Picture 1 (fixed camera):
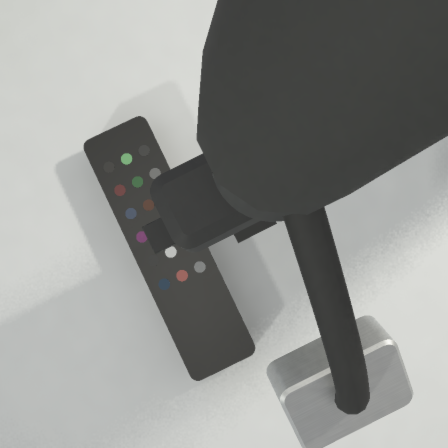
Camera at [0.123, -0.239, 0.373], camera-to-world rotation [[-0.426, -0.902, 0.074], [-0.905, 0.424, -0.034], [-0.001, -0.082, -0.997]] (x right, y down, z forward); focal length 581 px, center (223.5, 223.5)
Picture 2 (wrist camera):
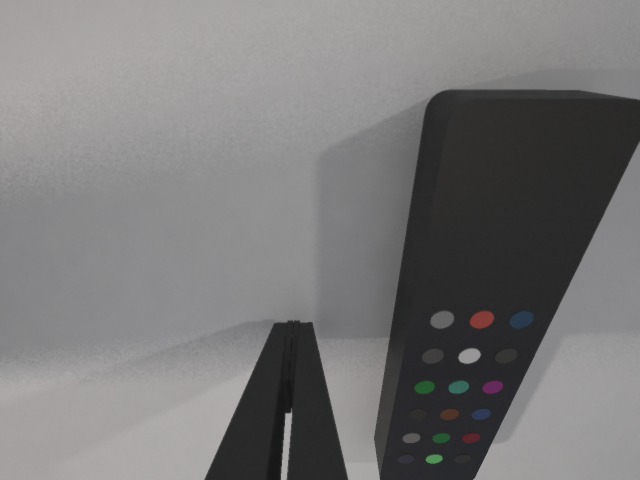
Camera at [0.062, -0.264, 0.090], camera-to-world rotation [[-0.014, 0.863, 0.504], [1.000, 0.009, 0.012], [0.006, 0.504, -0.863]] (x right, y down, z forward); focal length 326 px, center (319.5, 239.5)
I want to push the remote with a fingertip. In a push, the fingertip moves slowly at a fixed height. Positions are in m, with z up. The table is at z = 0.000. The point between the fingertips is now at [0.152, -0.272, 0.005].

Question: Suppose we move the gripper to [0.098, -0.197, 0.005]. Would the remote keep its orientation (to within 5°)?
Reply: No

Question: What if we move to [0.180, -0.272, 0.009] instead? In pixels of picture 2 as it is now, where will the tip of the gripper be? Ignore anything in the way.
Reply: [296, 392]

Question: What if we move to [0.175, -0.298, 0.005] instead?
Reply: [230, 377]
